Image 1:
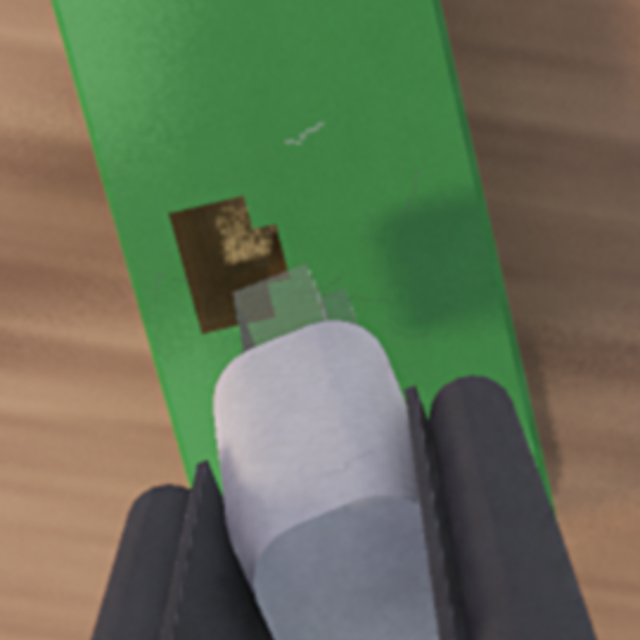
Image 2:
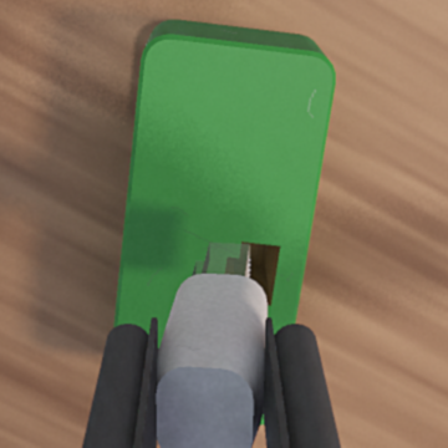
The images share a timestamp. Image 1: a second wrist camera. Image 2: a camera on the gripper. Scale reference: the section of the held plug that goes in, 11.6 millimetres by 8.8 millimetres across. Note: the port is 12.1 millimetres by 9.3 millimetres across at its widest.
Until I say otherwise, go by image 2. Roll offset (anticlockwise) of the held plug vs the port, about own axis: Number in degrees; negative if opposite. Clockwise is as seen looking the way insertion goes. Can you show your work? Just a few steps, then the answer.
Across its tip, its midline runs from (202, 274) to (255, 277)
Matched to the port, that would run from (203, 271) to (255, 280)
So it's rolled about 7° anticlockwise
=> 7

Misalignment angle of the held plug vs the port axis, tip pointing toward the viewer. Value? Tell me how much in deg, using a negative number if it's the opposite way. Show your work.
If it were straight, the held plug would be seen about 29° from end-on
It's seen about 25° from end-on
Its back end leans 29 - 25 = 4° toward the viewer, so its tip points away from the viewer
=> -4

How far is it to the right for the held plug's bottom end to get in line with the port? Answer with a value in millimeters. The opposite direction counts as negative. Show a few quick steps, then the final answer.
Tip at (229, 275), port at (256, 274)
Gap along the axis ≈ 9.7 mm
Pushed straight in, it lands at (227, 248)
Its miss has a component of 26.4 px to the left
Scale that way ≈ 5.54 px/mm
Offset = 26.4 / 5.54 = 4.8 mm
=> 4.8

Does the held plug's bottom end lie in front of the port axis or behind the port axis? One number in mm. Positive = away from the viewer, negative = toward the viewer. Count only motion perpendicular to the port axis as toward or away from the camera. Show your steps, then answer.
Image 2: tip at (229, 275), port at (256, 274)
Image 1: tip at (294, 335), port at (222, 265)
Let g be the gap along the axis, d the offset away from image 2's camera, and s the offset to the right in image 2
s ≈ -4.8 mm
In image 2 it looks -0.3 mm out along the axis: 0.49 g + 0.87 d + 0.03 s = -0.3
In image 1 it looks 4.7 mm out along the axis: 0.34 g - 0.74 d + 0.57 s = 4.7
Solving: g = 9.7 mm, d = -5.6 mm
=> -5.6

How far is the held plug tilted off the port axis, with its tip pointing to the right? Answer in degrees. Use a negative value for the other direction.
6

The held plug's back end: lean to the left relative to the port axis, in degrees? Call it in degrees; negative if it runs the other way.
6

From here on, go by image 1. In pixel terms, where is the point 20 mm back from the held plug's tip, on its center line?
(324, 451)

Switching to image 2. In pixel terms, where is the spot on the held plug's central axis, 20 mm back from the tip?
(218, 338)

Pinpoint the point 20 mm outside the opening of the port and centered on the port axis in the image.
(265, 339)

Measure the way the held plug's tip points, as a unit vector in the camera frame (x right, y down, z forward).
[0.10, -0.16, 0.98]

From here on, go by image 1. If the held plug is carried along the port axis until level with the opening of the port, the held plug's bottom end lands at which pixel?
(295, 294)

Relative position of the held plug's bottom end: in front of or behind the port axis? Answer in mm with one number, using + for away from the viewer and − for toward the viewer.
2.0
